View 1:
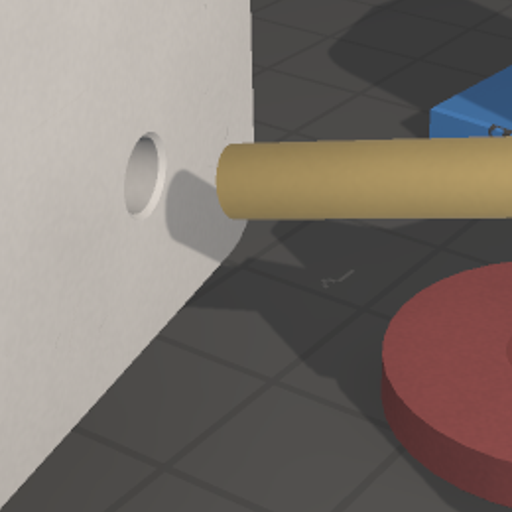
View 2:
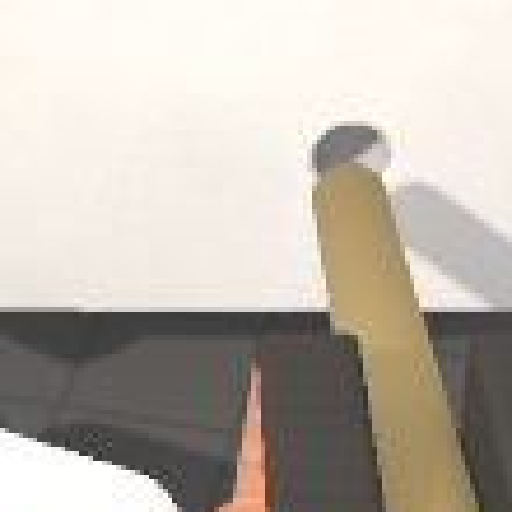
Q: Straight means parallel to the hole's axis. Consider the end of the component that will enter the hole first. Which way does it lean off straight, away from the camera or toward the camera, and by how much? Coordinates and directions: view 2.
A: Away from the camera, 11°

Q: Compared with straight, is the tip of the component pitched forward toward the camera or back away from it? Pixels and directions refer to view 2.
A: The tip is pitched back away from the camera.

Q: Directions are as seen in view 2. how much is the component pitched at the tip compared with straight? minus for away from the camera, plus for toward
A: -11°

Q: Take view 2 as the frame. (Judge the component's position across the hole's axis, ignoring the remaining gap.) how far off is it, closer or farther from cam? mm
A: closer, 2.1 mm

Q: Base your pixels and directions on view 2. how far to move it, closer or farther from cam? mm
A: farther, 2.1 mm

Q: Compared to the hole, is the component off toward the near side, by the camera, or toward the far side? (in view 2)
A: Toward the near side, 2.1 mm.

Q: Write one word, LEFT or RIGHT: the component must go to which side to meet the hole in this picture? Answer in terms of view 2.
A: RIGHT
